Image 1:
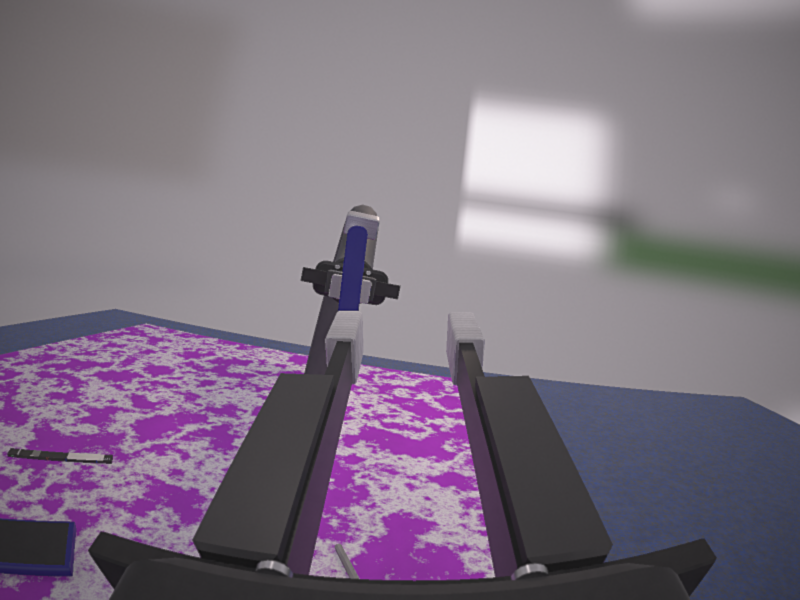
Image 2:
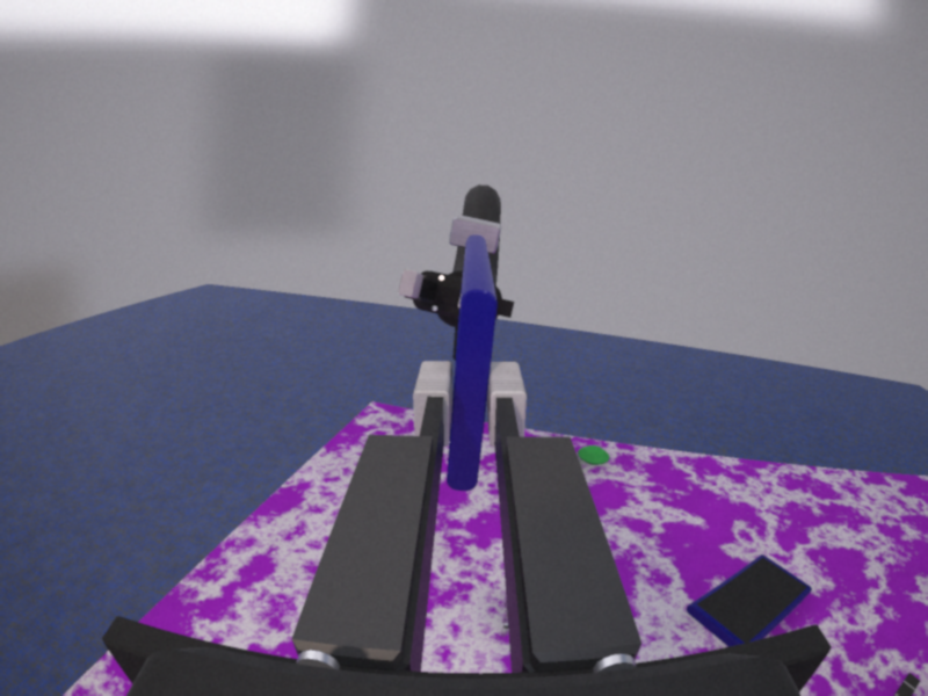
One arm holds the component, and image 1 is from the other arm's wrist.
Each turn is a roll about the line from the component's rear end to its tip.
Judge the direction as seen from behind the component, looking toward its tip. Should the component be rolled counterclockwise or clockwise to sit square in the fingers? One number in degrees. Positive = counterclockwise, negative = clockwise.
4.2
